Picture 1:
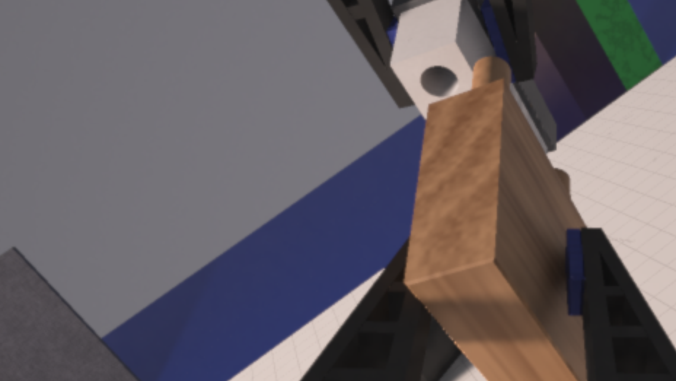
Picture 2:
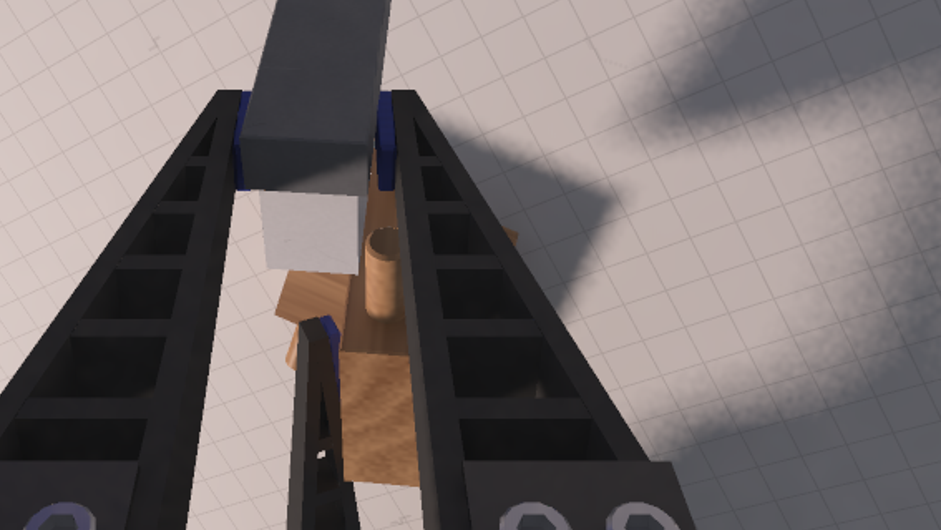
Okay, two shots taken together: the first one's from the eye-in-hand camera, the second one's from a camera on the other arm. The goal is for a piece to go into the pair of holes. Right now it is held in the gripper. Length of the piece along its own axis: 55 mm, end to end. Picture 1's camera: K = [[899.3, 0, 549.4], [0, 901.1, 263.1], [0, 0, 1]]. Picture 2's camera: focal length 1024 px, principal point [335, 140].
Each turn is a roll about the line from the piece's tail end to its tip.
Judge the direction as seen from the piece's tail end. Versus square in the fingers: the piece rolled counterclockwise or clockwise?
counterclockwise
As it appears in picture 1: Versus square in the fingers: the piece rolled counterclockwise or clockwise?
counterclockwise
